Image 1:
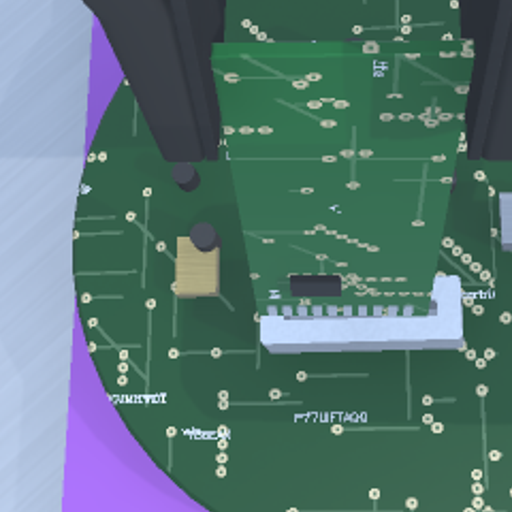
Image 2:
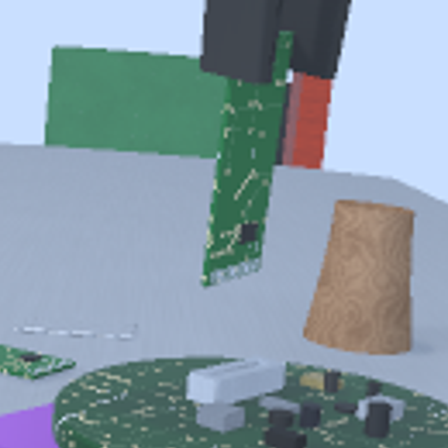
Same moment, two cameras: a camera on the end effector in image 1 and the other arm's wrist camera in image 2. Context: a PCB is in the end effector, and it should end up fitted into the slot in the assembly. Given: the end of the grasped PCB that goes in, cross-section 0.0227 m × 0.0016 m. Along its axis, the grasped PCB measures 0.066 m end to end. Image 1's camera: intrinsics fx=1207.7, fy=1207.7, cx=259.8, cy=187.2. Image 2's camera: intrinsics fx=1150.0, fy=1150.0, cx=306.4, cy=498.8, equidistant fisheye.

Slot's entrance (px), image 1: [359, 310]
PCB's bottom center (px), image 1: [342, 310]
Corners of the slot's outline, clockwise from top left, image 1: [284, 304], [436, 299], [437, 315], [283, 320]
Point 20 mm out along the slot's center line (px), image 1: [344, 276]
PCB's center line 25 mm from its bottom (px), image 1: [342, 236]
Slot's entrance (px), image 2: [238, 367]
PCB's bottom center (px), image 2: [230, 278]
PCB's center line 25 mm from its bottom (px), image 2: [242, 187]
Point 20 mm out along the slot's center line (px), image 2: [246, 294]
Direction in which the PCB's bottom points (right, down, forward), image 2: [-0.15, 0.86, 0.49]
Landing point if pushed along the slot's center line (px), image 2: [221, 363]
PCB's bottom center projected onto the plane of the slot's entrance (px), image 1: [360, 346]
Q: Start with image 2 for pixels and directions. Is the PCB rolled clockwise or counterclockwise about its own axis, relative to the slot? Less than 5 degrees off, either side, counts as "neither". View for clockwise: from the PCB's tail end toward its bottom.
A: neither
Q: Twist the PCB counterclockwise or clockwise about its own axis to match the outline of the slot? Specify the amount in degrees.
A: 0 degrees
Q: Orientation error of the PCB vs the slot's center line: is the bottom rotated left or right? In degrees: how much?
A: 1 degree left
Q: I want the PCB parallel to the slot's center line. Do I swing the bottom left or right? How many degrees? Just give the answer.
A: 1 degree right
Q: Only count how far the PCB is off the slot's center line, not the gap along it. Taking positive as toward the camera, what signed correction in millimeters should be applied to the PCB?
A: +3.3 mm
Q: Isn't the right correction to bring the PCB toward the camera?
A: Yes
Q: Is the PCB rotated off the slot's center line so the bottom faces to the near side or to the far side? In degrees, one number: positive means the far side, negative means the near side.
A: 9
